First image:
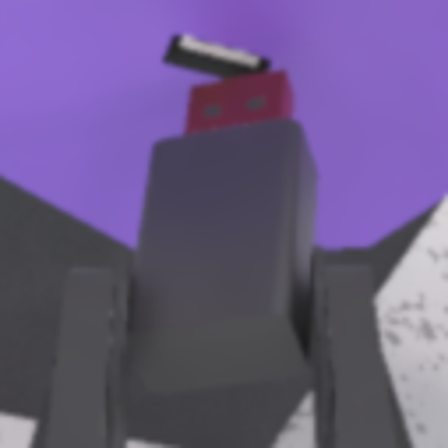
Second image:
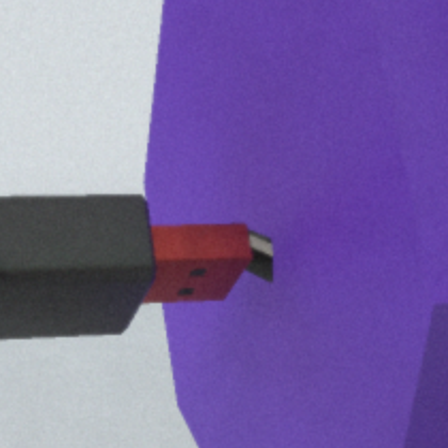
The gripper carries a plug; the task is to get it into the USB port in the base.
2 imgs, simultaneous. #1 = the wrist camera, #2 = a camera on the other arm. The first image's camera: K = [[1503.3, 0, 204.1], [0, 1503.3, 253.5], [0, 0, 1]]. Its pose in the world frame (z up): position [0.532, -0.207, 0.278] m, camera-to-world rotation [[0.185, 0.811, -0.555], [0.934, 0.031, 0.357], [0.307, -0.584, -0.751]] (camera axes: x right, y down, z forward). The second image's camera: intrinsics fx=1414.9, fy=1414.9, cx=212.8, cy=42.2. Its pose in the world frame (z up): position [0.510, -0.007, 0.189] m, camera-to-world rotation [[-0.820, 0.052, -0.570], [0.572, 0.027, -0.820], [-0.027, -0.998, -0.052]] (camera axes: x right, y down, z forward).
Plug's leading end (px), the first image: [242, 90]
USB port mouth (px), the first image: [217, 61]
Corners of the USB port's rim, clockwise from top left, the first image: [173, 33], [274, 59], [259, 88], [160, 63]
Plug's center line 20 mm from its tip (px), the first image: [230, 207]
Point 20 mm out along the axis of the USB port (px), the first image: [210, 185]
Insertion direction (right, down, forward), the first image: [0.04, -0.78, 0.62]
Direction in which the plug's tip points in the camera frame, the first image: [0.08, -0.73, 0.68]
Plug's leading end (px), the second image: [236, 262]
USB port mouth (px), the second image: [251, 251]
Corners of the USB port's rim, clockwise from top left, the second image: [230, 221], [272, 238], [273, 284], [231, 263]
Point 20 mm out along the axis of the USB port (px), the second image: [88, 268]
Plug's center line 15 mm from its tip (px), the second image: [109, 266]
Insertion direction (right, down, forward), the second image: [0.93, -0.04, 0.36]
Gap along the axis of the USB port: 3.3 mm
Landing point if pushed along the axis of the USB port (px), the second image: [262, 259]
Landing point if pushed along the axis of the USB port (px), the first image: [243, 70]
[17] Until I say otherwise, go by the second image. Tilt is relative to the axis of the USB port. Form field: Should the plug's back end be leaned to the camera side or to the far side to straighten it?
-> The back end should be leaned 3° to the camera side.
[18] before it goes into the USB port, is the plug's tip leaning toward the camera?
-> yes
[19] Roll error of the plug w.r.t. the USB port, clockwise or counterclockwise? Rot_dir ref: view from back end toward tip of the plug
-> Counterclockwise
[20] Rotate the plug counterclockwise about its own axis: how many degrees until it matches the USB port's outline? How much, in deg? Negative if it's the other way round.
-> -35
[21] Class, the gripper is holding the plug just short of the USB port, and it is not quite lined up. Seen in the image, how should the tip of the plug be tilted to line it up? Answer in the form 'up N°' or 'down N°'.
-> up 4°
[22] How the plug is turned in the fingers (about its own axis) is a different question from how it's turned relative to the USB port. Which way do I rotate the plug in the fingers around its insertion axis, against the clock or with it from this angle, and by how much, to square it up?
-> With the clock, 16°
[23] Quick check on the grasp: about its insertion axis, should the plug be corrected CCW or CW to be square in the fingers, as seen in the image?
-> CW
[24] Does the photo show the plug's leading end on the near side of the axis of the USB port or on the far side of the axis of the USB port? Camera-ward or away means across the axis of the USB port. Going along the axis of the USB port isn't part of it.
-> Near side
